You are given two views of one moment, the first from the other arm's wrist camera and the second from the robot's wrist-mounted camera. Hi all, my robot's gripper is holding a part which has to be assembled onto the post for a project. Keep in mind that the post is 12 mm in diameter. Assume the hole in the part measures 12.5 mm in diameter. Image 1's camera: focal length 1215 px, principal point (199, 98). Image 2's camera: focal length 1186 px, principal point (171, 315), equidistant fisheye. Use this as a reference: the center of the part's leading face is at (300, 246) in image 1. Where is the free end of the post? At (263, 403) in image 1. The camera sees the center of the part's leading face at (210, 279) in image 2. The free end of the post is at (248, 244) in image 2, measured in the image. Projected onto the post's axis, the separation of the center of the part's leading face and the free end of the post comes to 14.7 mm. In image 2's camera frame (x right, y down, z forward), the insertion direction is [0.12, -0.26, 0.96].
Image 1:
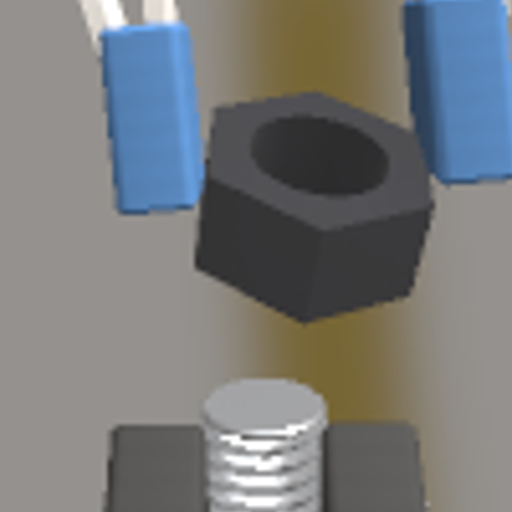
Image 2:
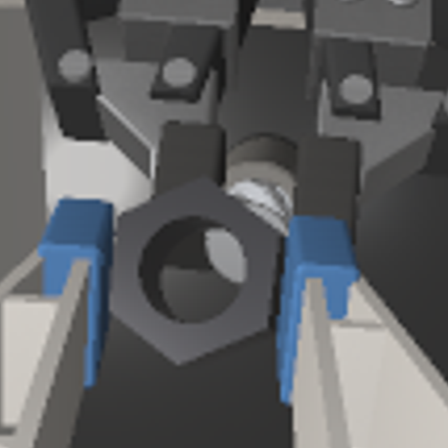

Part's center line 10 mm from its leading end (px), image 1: (319, 156)
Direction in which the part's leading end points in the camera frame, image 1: [-0.12, 0.85, 0.51]
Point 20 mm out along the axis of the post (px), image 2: (239, 278)
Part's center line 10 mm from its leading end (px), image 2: (191, 269)
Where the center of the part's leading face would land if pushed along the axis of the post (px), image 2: (220, 254)
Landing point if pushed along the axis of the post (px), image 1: (302, 394)
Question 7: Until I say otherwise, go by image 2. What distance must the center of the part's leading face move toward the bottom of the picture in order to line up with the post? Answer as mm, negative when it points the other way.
-1.5
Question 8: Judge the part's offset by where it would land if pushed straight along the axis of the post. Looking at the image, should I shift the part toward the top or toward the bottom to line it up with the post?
Shift it toward the top of the image.
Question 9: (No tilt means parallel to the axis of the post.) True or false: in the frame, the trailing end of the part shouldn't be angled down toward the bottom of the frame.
False
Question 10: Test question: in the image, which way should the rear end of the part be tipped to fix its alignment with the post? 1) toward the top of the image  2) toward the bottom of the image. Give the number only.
2
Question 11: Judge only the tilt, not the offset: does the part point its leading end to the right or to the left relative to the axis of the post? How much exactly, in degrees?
Right, 8 degrees
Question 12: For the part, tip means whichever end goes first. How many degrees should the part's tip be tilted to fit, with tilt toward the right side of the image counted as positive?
-8°
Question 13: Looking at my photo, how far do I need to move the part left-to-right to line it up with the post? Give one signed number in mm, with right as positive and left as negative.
+3.8 mm
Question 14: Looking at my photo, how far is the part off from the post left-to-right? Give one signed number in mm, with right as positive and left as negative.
-3.8 mm
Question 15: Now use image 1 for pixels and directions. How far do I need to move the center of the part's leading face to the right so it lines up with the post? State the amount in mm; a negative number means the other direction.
-3.7
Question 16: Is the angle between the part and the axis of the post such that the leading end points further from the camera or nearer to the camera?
Further
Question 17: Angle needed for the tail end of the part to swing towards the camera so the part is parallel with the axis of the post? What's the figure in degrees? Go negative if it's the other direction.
-19
